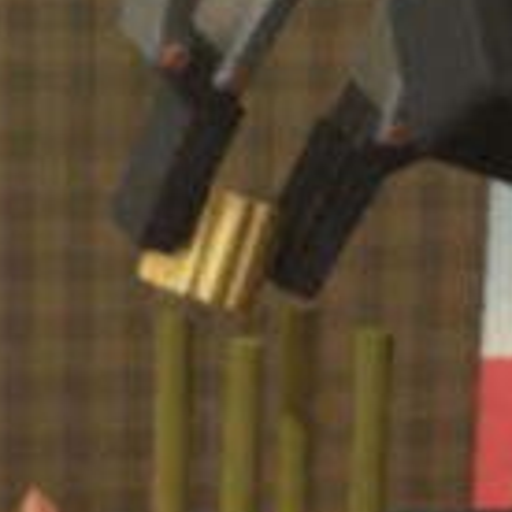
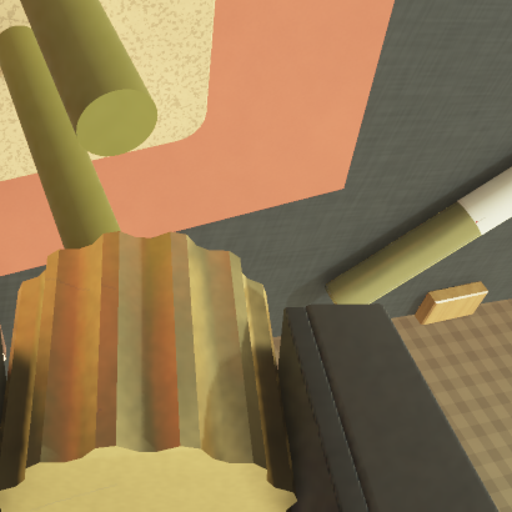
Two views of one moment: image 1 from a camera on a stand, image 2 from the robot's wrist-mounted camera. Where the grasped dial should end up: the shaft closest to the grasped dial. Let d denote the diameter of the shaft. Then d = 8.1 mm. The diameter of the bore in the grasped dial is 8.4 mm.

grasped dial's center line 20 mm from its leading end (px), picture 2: (143, 488)
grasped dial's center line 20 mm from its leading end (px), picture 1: (225, 206)
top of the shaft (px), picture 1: (176, 315)
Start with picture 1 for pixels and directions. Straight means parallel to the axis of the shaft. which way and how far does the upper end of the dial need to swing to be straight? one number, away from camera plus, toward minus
-7°
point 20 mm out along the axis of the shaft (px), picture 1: (178, 227)
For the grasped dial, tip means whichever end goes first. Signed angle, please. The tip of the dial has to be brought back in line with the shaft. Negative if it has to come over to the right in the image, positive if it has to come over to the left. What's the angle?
-17°
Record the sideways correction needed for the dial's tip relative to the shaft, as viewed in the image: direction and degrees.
Right, 17°
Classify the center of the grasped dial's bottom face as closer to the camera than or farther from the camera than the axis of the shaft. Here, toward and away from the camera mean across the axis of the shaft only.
closer
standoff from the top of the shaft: 6.6 mm
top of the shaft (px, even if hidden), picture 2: (123, 319)
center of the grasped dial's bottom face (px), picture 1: (196, 293)
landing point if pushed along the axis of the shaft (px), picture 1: (195, 322)
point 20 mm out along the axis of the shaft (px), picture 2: (179, 463)
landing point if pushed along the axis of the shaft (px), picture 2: (123, 271)
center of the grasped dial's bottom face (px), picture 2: (141, 315)
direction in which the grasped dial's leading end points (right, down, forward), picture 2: [-0.01, -0.71, 0.70]
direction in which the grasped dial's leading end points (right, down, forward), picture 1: [-0.31, 0.94, 0.14]
